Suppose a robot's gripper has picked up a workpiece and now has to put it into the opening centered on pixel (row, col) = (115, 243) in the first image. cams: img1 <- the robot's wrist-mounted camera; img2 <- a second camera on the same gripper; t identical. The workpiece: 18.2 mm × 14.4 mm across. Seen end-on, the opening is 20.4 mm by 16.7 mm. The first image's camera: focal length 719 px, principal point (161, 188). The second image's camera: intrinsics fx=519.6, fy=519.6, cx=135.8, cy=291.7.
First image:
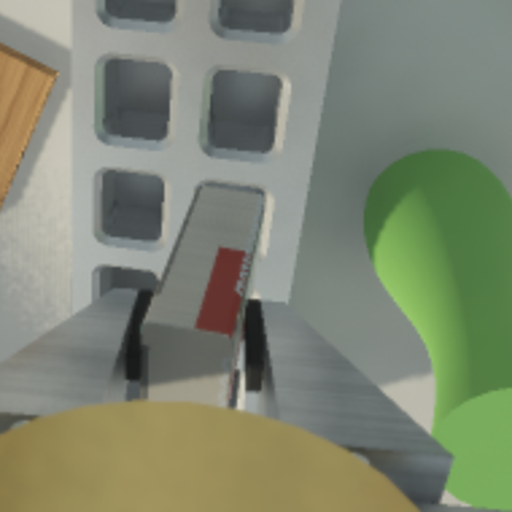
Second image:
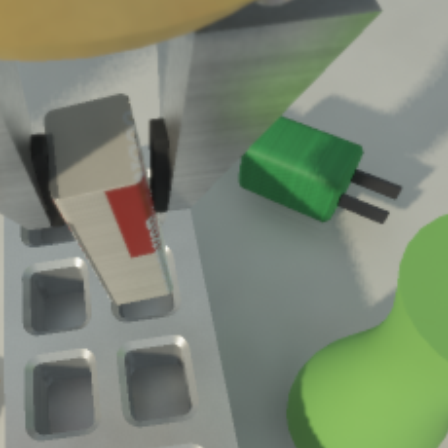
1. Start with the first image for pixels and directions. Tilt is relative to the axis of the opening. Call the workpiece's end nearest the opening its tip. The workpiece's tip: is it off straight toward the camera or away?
Toward, by 2°.

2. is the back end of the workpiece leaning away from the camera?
yes

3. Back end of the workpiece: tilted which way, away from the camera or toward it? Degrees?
Away from the camera, 2°

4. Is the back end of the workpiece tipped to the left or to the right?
left

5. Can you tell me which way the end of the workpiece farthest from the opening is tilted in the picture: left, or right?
Left

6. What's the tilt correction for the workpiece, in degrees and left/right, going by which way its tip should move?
5° left

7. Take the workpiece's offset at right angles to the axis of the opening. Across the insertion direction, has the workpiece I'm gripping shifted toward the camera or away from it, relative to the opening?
It has shifted away from the camera.

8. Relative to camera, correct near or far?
Near
